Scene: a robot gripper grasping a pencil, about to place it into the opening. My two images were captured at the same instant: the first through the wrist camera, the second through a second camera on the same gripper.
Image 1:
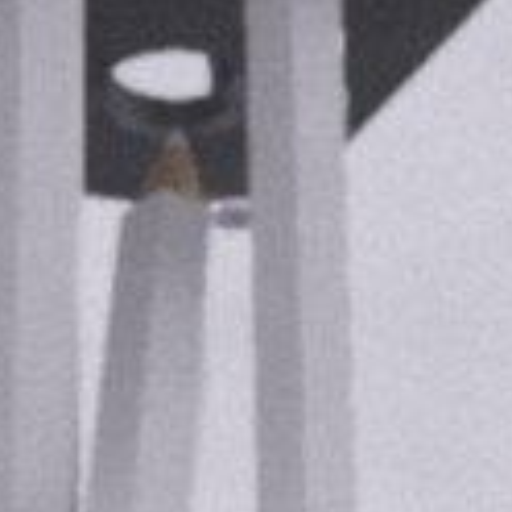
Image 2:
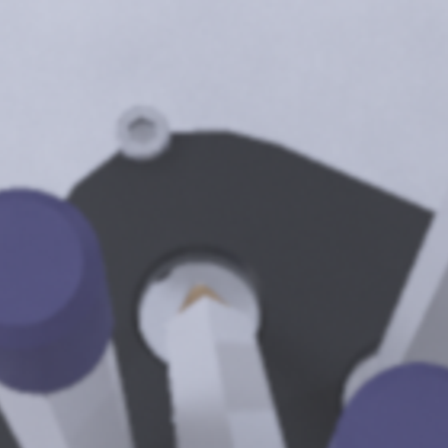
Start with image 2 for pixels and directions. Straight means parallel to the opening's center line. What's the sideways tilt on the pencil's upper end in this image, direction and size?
Right, 2.8°
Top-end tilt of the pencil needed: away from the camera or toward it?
The top end needs tilting 32.6° away from the camera.
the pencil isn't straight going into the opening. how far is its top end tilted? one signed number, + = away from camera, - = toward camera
-32.6°
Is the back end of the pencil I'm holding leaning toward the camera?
Yes.
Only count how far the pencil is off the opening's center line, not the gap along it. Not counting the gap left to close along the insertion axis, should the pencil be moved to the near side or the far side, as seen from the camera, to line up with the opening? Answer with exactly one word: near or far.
near
